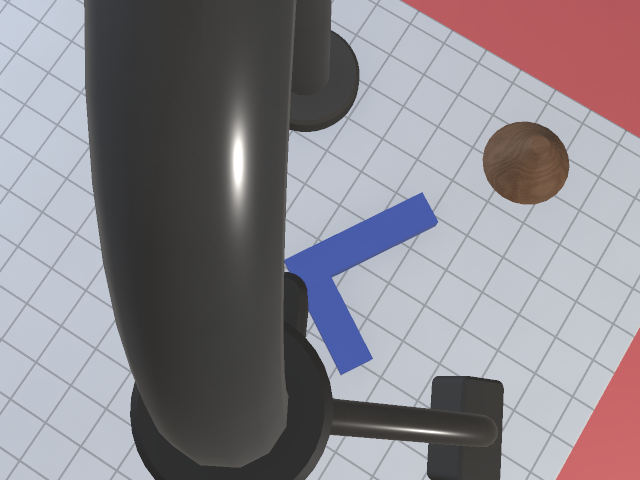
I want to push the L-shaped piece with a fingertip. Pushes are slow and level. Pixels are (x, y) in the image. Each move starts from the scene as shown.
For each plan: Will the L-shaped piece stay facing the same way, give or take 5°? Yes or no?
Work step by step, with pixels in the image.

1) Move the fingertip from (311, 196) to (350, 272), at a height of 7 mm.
Center of mass: (351, 272)
The line of the push goes through the center of mass.
That leaves almost no lever to turn it.
Answer: Yes

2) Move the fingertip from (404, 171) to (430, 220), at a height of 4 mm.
Center of mass: (351, 272)
Looking along the push, its line passes 78 mm left of the center of mass.
Pushing on the left turns it clockwise.
Answer: No

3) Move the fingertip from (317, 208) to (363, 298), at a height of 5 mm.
Center of mass: (351, 272)
The line of the push goes through the center of mass.
That leaves almost no lever to turn it.
Answer: Yes

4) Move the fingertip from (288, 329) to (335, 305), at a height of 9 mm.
Center of mass: (351, 272)
Looking along the push, its line passes 18 mm right of the center of mass.
Pushing on the right turns it counterclockwise.
Answer: No

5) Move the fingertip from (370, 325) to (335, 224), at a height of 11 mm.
Center of mass: (351, 272)
The line of the push goes through the center of mass.
That leaves almost no lever to turn it.
Answer: Yes

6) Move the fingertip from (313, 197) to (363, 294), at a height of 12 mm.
Center of mass: (351, 272)
The line of the push goes through the center of mass.
That leaves almost no lever to turn it.
Answer: Yes
